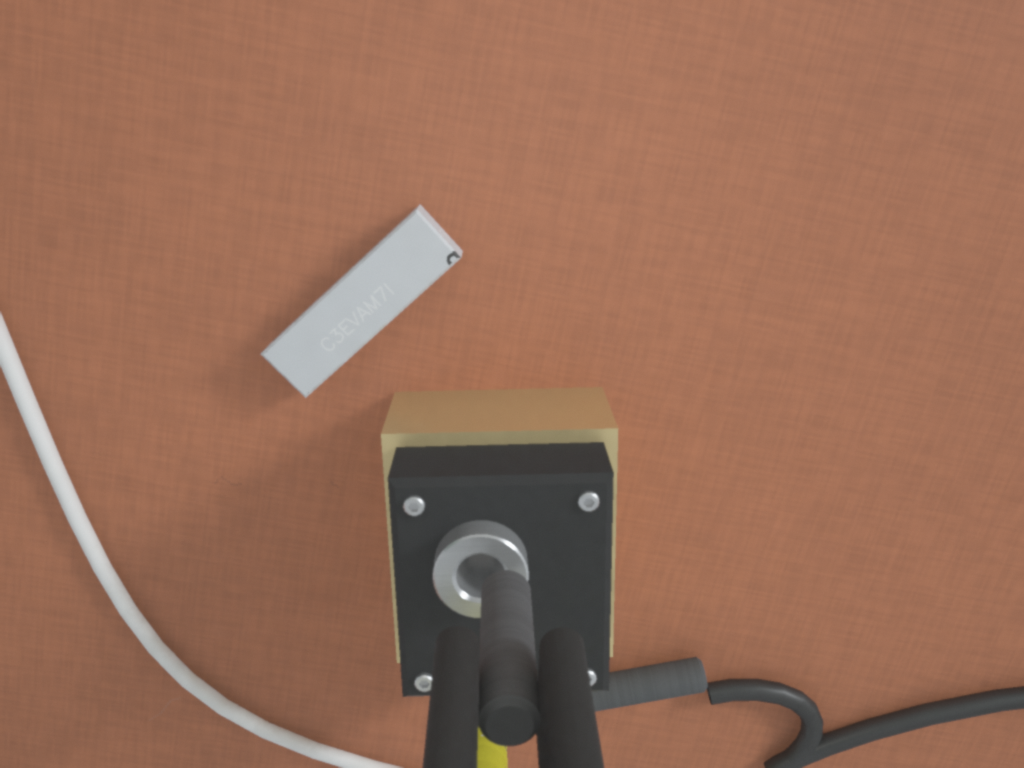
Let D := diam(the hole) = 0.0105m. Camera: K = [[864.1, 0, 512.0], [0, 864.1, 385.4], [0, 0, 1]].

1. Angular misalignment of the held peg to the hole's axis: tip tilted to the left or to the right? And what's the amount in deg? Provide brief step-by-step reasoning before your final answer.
Tip at (505, 588)
30 mm back along its center line: (508, 684)
If it were straight, that would be at (508, 684)
The difference has a component of 0.0 px to the left
At about 5.93 px/mm, that's 0.0 / 5.93 = 0.0 mm
Its rear end leans asin(0.0 / 30) = 0° that way
Answer: 0 deg
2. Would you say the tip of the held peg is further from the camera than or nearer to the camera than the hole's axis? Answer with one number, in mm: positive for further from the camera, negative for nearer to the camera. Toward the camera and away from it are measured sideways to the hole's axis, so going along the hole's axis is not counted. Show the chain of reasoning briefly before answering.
Tip at (505, 588), hole at (480, 578)
Gap along the axis ≈ 6.3 mm
Pushed straight in, it lands at (505, 572)
Its miss has a component of 5.4 px nearer to the camera
Scale that way ≈ 4.22 px/mm
Offset = 5.4 / 4.22 = 1.3 mm
Answer: -1.3
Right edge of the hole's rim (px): (505, 577)
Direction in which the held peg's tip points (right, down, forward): [-0.02, -0.32, 0.95]
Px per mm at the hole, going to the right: 4.8
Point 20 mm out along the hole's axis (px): (479, 634)
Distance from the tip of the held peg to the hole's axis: 5.3 mm
